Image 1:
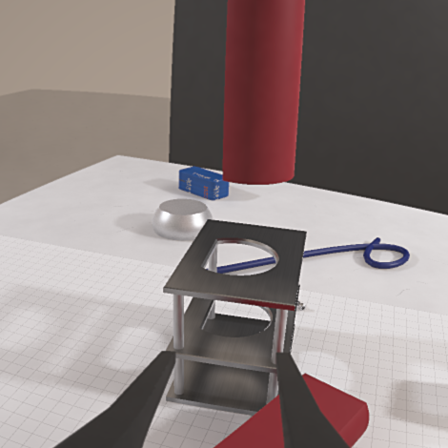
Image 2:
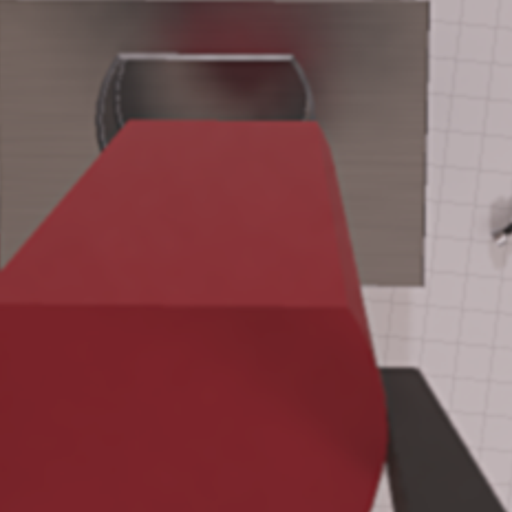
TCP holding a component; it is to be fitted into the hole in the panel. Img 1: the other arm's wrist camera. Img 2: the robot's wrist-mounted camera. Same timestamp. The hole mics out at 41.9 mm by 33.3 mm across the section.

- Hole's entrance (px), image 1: [235, 255]
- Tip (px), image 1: [252, 172]
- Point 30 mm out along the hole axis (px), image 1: [238, 198]
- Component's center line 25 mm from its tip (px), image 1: [254, 121]
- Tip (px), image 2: [222, 185]
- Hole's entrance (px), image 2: [205, 122]
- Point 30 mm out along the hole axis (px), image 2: [198, 145]
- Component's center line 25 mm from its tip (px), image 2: [216, 208]
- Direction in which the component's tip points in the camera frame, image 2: [0.00, -0.11, 0.99]
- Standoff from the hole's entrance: 42.1 mm
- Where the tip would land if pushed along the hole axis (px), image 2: [229, 147]
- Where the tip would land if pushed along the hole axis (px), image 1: [246, 252]
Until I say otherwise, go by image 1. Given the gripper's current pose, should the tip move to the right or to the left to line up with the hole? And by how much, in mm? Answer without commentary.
5.7 mm left
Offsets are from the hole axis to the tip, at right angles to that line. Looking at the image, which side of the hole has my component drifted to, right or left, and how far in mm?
Right, 5.7 mm
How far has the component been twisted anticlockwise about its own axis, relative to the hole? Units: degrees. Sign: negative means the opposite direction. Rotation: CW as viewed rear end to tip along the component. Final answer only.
0
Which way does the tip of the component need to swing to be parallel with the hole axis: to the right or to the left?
Left
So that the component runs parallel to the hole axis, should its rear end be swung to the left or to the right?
Right
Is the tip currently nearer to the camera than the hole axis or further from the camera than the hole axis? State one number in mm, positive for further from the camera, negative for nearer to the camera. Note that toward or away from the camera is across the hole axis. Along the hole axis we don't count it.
+4.0
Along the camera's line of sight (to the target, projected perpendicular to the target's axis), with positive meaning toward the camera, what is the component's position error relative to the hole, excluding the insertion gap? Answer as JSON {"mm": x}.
{"mm": -4.0}
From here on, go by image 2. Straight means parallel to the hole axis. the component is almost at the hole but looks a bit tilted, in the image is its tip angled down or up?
its tip is angled down.
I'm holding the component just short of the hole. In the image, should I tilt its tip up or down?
Up
